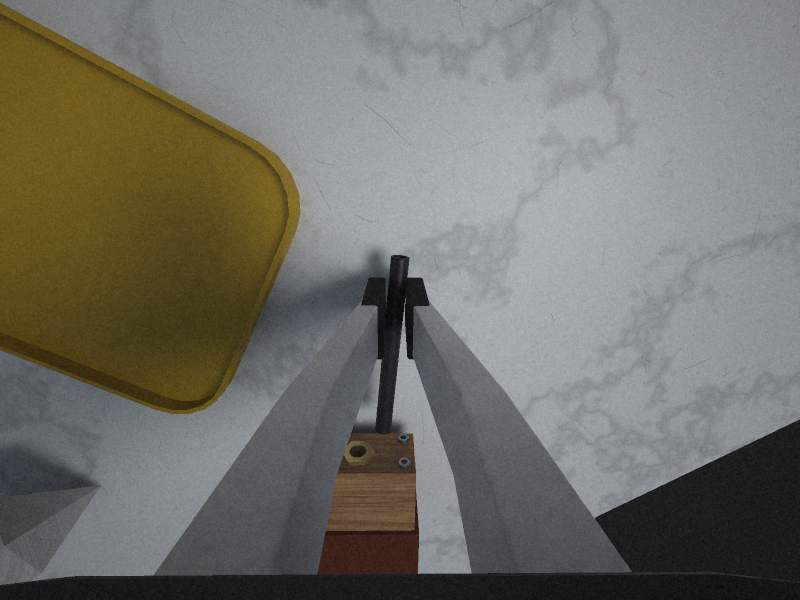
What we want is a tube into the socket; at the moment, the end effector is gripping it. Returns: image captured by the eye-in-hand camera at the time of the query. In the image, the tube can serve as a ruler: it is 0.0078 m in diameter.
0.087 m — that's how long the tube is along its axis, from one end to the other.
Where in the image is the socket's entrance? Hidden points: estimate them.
(357,451)
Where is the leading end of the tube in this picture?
(383,429)
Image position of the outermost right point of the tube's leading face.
(390,429)
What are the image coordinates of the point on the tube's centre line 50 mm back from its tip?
(392,337)
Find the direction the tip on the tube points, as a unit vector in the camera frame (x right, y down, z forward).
[-0.10, 0.94, 0.32]
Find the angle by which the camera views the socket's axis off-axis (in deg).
48°
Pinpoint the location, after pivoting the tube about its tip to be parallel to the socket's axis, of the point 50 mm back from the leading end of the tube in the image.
(382,337)
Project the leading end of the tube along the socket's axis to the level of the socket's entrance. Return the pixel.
(383,448)
